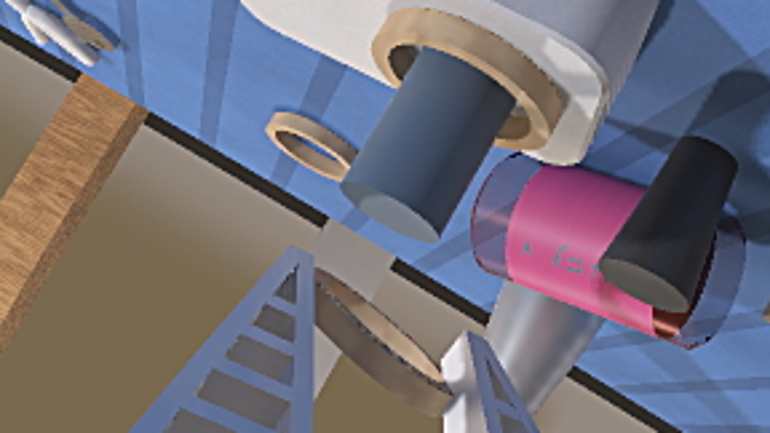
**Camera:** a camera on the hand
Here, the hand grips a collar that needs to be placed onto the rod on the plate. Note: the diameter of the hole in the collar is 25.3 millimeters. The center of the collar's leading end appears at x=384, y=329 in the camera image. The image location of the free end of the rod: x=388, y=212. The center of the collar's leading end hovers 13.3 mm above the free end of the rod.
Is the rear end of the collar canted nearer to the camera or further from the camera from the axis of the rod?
Further
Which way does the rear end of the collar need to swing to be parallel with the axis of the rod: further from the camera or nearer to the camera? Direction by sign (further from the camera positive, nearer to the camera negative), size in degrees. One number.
-17
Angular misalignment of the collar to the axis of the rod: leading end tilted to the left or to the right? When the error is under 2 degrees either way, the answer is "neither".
Right
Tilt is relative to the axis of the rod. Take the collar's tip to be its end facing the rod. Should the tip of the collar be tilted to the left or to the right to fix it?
The tip should be tilted to the left.
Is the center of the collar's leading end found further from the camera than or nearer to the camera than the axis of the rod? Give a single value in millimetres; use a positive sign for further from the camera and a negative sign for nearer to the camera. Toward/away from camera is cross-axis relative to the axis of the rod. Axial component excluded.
15.5
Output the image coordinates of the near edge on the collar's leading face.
x=375, y=338
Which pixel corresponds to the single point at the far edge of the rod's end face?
x=383, y=225
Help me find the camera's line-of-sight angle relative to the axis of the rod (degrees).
76 degrees
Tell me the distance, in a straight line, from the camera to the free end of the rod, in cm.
16.6 cm
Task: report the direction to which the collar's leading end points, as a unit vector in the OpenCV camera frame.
[0.66, -0.74, -0.13]
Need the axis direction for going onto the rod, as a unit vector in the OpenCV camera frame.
[0.48, -0.86, 0.14]
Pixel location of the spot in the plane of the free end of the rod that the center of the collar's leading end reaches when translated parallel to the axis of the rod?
x=424, y=259
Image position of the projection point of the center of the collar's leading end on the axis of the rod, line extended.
x=345, y=288
